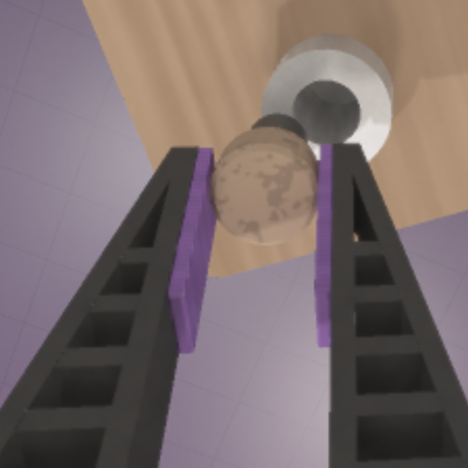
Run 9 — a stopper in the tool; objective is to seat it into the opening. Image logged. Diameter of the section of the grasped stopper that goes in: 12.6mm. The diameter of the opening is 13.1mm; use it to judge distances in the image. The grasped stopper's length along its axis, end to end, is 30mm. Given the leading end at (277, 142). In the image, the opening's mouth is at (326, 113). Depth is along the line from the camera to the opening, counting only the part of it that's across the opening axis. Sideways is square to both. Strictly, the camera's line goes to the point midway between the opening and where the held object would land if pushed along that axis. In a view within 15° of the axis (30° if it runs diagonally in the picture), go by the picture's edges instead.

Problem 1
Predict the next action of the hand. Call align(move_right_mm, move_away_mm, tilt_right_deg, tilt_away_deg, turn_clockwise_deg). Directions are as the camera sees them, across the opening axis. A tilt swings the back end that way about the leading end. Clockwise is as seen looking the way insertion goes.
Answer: align(6.6, -8.7, -3, 2, 0)
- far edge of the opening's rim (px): (314, 143)
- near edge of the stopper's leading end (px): (287, 115)
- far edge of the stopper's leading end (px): (267, 168)
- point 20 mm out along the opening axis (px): (316, 145)
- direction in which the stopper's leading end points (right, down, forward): [-0.09, -0.33, 0.94]
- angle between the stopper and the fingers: 16.8°
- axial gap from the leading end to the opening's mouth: 0.5 mm
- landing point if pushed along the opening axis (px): (278, 141)
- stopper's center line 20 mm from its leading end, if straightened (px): (262, 177)
